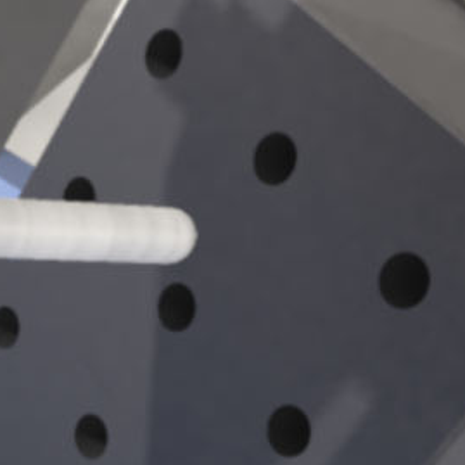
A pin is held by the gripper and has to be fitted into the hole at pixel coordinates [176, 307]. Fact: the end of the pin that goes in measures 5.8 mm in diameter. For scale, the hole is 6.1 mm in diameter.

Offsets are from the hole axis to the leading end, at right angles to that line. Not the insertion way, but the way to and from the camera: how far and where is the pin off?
15.5 mm too close to the camera

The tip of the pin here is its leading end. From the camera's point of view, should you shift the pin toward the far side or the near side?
The far side

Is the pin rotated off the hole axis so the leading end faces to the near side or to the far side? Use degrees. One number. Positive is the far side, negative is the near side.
-6

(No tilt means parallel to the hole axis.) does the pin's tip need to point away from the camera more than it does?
yes

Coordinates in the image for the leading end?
(187, 236)

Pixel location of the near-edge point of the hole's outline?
(195, 308)

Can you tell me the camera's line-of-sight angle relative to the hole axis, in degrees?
41

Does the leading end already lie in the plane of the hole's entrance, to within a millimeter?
No

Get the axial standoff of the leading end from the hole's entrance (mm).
16.5

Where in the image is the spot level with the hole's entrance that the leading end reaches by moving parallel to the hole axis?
(285, 240)

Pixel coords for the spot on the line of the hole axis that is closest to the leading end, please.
(80, 307)

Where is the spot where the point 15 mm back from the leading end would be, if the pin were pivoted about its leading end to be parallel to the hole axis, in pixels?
(88, 232)
